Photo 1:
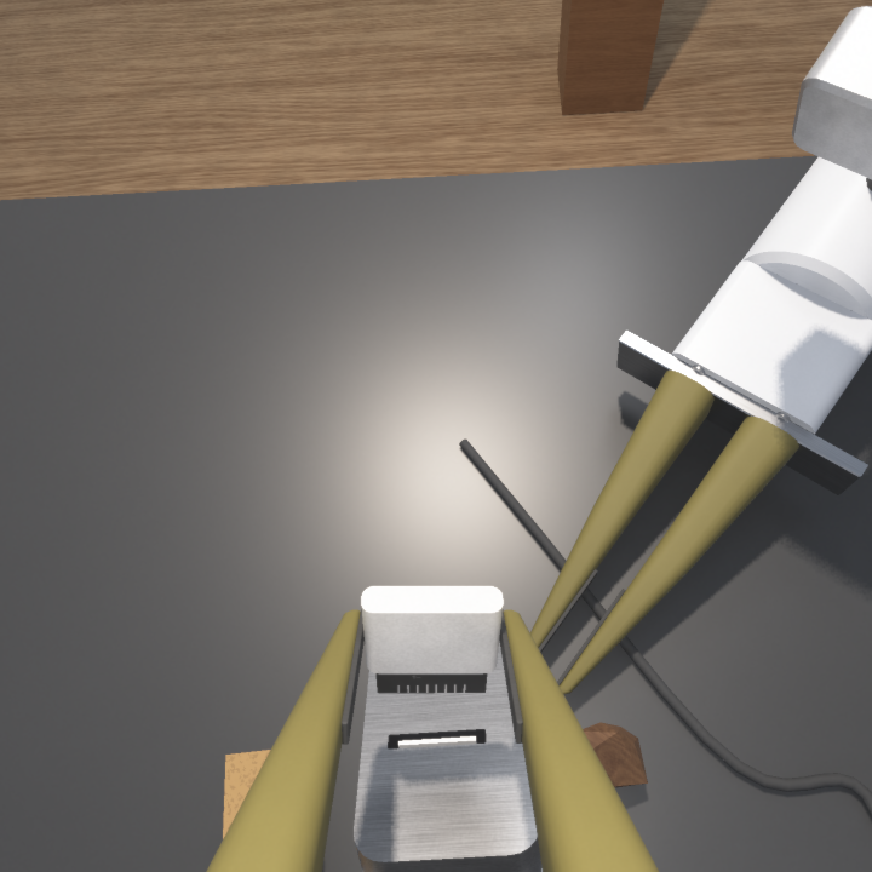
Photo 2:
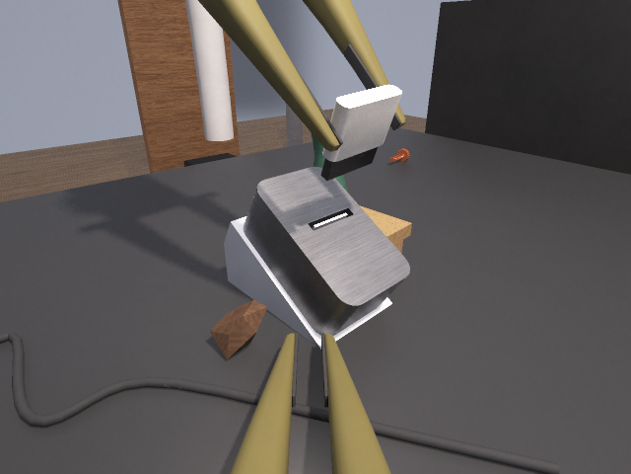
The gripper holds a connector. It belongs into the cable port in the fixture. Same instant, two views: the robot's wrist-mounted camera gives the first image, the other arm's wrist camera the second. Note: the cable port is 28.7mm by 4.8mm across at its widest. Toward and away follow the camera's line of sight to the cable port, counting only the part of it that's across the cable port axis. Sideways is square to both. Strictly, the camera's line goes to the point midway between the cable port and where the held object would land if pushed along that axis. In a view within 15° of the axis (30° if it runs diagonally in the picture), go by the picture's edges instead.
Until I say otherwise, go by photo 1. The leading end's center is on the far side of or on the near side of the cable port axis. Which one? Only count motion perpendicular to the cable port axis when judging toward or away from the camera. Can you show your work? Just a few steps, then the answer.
Photo 1: leading end at [431, 685], cable port at [436, 739]
Photo 2: leading end at [347, 169], cable port at [331, 218]
Let g be the gap along the axis, d the offset away from photo 1's camera, and s the offset to the right in photo 1
s ≈ 0.7 mm
In photo 1 it looks 13.0 mm out along the axis: 0.59 g + 0.81 d = 13.0
In photo 2 it looks 22.6 mm out along the axis: 0.74 g - 0.24 d - 0.63 s = 22.6
Solving: g = 29.4 mm, d = -5.4 mm
So: near side

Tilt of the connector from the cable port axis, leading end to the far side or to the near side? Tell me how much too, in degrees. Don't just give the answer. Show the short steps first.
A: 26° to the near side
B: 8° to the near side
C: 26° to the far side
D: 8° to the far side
If it were straight, the connector would be seen about 40° from end-on
It's seen about 32° from end-on
Its tail end leans 40 - 32 = 8° to the near side, so its leading end points to the far side
So: D

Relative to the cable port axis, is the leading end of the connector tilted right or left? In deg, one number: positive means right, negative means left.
-5
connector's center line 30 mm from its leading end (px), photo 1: [432, 615]
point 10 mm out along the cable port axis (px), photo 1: [433, 716]
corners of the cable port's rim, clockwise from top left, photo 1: [388, 734], [485, 728], [486, 743], [387, 749]
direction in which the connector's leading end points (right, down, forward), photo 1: [-0.01, 0.78, 0.63]
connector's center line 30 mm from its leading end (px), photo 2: [366, 109]
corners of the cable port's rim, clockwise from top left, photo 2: [307, 223], [348, 208], [354, 214], [313, 230]
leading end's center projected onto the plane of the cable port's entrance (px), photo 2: [323, 212]
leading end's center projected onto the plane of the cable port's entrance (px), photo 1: [441, 754]

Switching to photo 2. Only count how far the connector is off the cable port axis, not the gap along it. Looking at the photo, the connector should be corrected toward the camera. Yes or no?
Yes
